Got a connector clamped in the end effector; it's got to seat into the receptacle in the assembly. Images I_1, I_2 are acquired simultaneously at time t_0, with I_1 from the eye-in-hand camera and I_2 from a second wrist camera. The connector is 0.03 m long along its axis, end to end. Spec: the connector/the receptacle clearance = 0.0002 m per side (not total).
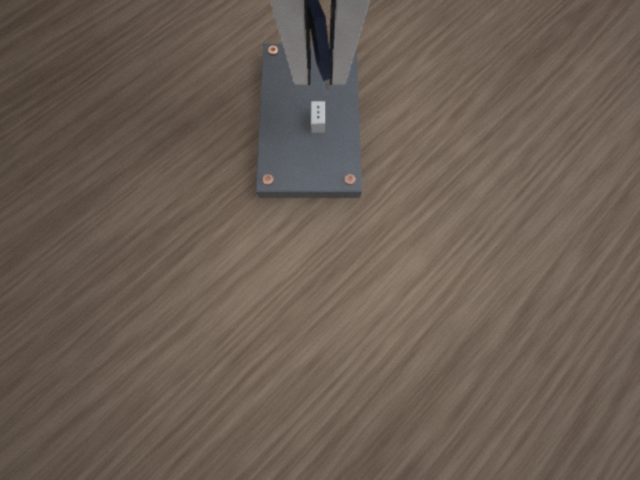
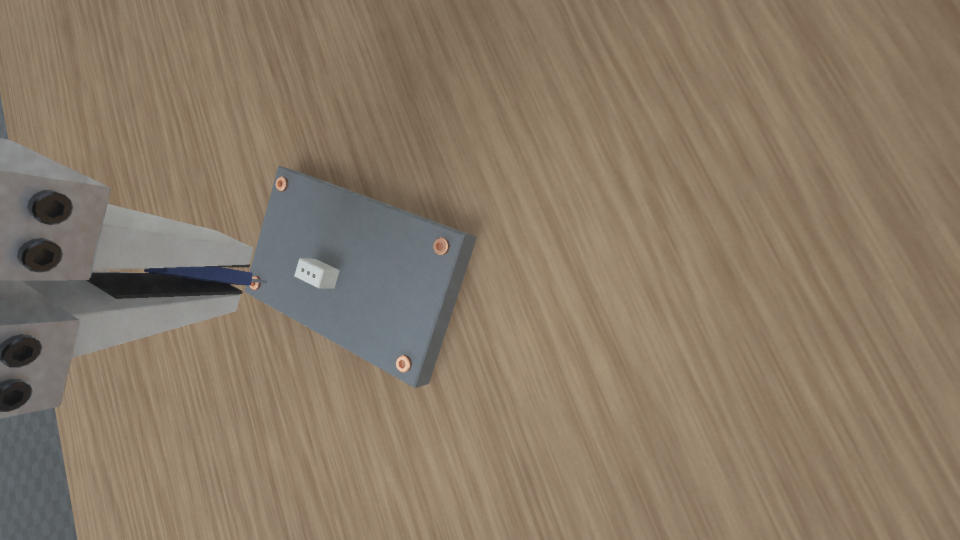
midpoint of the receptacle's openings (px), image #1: (318, 111)
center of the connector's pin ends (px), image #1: (326, 83)
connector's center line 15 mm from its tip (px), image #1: (321, 50)
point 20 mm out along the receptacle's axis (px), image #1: (317, 77)
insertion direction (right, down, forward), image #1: [0.00, 0.22, 0.98]
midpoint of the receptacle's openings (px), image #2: (308, 272)
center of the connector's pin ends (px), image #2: (259, 281)
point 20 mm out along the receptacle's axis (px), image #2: (253, 270)
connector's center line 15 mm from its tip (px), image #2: (212, 274)
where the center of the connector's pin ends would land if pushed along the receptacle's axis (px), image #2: (305, 282)
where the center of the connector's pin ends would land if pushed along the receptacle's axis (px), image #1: (325, 112)
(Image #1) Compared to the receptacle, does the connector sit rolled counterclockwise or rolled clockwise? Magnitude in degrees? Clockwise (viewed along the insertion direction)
18° counterclockwise
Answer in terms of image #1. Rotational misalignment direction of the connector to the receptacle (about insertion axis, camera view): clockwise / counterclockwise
counterclockwise
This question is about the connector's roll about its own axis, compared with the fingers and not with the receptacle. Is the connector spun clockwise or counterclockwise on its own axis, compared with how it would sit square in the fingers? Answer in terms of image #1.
counterclockwise
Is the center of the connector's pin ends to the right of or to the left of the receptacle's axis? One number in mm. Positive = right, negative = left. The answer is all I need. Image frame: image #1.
3.2
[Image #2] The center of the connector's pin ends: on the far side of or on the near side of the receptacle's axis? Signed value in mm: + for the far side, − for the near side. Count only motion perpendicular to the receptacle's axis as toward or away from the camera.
1.1
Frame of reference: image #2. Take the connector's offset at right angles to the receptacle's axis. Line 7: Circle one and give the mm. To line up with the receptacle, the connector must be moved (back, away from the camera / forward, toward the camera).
Forward, toward the camera, 1.1 mm
